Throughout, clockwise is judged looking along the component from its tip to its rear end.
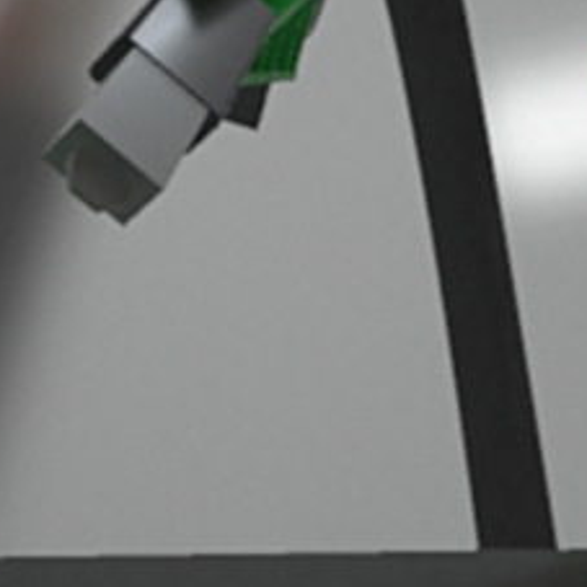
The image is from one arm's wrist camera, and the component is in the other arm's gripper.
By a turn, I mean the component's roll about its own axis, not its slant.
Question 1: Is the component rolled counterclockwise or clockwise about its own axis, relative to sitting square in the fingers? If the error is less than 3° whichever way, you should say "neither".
Clockwise
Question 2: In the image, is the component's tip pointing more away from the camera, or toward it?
Toward
